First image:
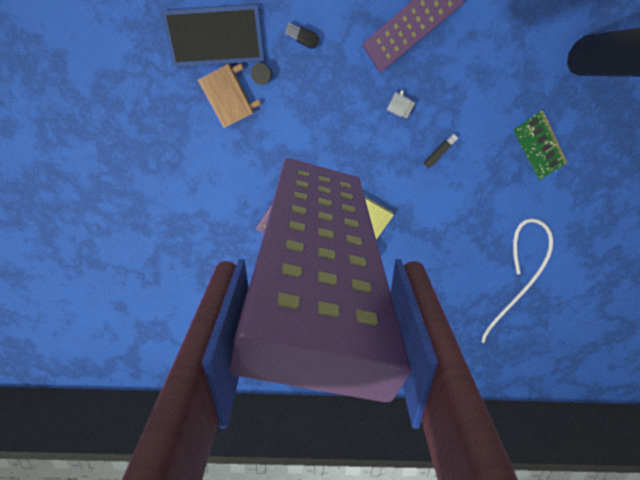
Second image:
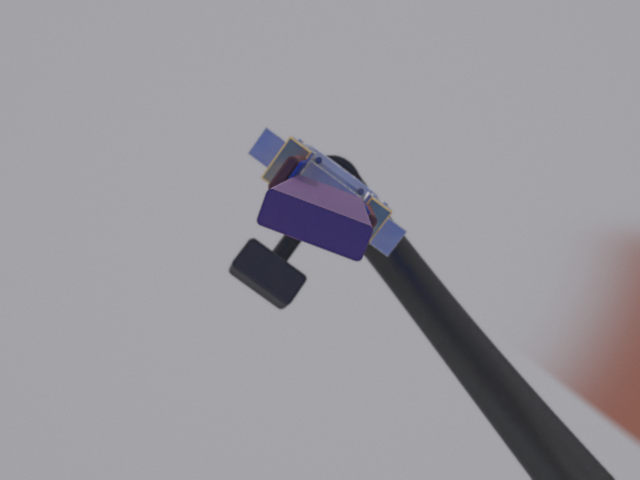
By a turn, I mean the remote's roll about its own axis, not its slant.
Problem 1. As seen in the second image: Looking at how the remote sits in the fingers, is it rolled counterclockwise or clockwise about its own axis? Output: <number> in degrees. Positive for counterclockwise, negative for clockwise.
16
